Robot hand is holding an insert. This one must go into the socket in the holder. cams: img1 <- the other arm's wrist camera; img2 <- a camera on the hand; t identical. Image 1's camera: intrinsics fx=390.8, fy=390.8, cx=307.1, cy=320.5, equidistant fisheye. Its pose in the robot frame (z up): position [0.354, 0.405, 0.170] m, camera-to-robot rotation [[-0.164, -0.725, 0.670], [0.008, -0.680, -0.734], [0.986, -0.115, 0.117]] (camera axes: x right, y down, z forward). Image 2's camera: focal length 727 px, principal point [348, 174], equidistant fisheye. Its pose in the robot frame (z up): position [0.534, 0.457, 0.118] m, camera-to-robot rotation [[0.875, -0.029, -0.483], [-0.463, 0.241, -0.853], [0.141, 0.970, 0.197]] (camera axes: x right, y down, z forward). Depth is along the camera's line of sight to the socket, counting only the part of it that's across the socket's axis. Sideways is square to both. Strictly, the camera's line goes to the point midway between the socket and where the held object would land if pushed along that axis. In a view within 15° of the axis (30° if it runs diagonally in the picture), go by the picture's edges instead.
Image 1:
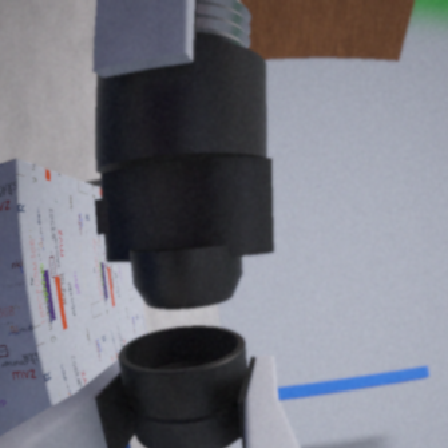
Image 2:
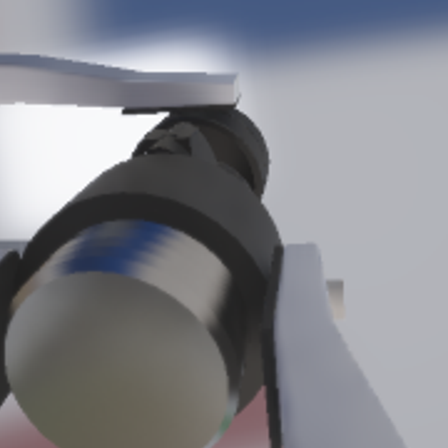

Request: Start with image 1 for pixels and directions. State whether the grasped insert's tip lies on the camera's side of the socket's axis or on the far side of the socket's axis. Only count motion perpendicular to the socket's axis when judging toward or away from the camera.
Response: Far side
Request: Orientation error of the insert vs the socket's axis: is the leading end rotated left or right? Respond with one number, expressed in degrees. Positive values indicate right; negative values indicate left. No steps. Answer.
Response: 0
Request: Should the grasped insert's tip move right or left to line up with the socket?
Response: Left
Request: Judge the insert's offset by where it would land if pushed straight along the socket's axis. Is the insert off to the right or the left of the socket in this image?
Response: The right
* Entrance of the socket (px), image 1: [181, 345]
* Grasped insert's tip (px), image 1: [189, 297]
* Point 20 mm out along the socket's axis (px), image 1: [173, 267]
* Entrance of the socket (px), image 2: [192, 185]
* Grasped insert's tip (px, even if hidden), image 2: [199, 210]
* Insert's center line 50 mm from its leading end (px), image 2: [150, 305]
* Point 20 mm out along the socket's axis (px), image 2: [176, 211]
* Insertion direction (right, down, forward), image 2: [-0.03, -0.26, 0.97]
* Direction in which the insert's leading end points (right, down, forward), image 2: [-0.03, -0.25, 0.97]
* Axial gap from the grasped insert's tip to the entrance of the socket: 11.6 mm
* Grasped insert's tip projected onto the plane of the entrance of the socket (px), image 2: [207, 195]
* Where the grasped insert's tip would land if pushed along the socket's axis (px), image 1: [193, 340]
